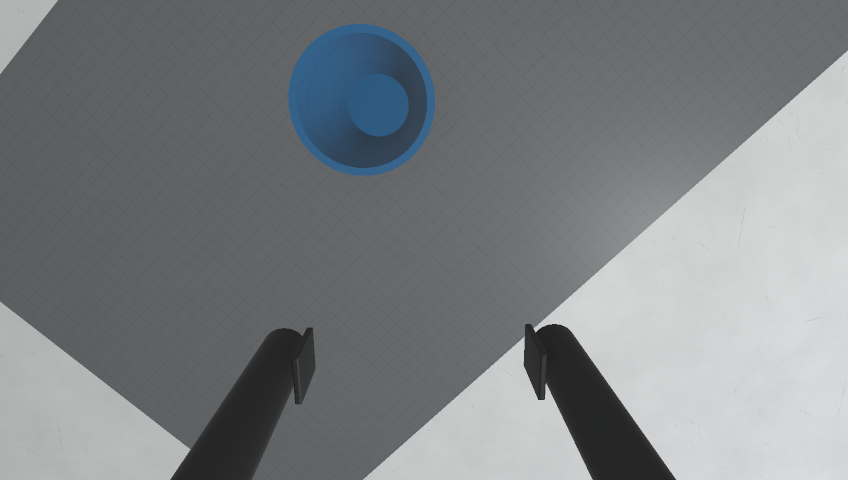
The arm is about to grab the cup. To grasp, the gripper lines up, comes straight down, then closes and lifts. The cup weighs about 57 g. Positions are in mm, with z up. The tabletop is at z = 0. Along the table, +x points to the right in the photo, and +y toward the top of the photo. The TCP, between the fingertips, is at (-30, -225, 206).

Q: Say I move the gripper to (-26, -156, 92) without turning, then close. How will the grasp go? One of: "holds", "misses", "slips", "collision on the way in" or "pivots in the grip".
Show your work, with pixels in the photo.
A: Open fingertips: (365, 98) and (489, 96)
Their height above the table: 92 mm
Way in: clear.
The fingers overlap it by 12 mm from their tips.
Width at the pads: 5 mm
Once gripped, the pads press on it about 5° from head-on.
Weight: about 57 g
Center of mass: (372, 104), 29 mm horizontally from the middle of where it's gripped
The pads can hold that.
Answer: holds

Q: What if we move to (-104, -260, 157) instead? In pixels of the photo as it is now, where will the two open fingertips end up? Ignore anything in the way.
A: (150, 377) and (300, 374)

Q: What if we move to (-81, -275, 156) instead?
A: (215, 409) and (362, 406)

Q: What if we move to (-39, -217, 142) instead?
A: (323, 257) and (469, 255)
